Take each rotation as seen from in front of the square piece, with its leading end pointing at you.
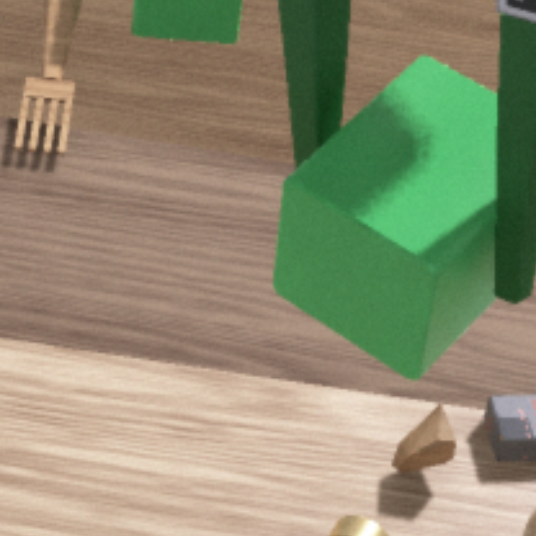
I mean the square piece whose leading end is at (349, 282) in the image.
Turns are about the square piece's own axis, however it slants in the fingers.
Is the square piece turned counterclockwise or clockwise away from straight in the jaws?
Clockwise
